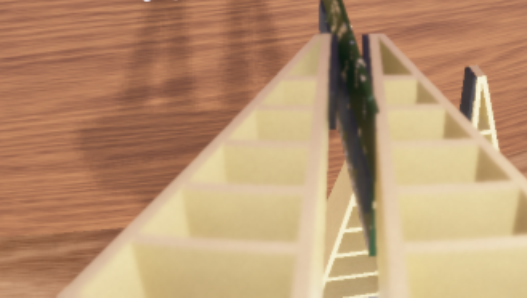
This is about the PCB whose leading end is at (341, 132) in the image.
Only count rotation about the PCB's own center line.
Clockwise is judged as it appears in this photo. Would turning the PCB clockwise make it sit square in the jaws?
Yes
